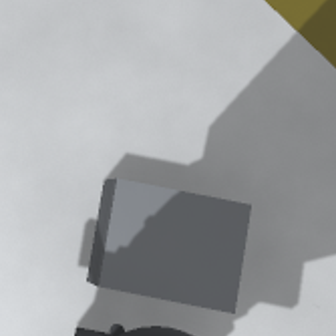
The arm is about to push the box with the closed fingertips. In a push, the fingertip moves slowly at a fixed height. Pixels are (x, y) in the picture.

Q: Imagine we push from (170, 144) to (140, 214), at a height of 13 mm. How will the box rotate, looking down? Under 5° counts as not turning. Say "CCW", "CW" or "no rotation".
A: CCW
